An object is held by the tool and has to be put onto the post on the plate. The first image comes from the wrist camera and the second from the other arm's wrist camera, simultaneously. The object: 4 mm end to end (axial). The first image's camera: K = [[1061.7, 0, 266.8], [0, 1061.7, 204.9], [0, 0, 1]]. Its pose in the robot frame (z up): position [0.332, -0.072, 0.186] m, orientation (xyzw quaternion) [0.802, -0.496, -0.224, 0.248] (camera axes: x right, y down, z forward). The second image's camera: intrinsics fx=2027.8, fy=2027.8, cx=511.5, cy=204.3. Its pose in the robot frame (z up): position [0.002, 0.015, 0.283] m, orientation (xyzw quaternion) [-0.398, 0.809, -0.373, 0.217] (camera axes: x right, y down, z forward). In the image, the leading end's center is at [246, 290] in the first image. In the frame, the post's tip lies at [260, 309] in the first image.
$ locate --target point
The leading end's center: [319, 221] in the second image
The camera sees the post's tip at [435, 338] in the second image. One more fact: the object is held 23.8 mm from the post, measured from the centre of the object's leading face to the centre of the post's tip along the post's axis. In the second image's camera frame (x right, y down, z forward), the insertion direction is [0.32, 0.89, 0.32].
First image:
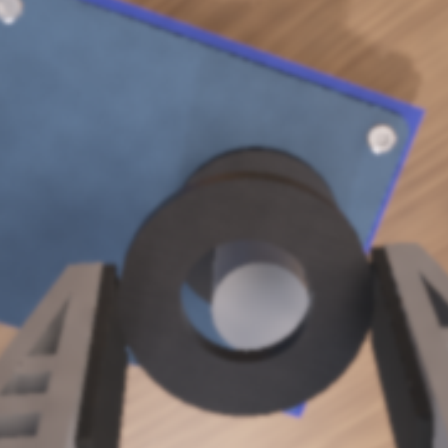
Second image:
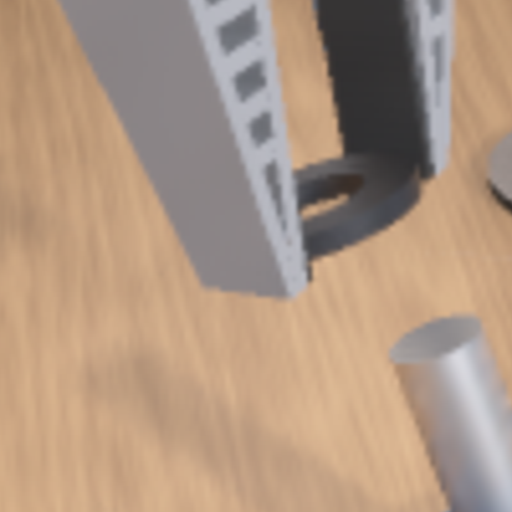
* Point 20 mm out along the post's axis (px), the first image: [263, 358]
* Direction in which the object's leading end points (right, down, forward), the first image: [-0.04, -0.30, 0.95]
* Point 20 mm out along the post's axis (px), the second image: [393, 230]
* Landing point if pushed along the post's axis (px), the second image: [369, 349]
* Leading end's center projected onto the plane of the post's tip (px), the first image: [244, 239]

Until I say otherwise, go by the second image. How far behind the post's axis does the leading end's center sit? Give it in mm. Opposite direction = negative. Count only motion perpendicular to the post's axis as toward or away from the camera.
6.5

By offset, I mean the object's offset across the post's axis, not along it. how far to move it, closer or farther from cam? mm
closer, 6.5 mm

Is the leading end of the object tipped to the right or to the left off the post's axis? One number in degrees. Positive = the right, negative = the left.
-2

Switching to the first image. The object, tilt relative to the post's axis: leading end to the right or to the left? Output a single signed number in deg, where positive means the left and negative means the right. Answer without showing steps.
1
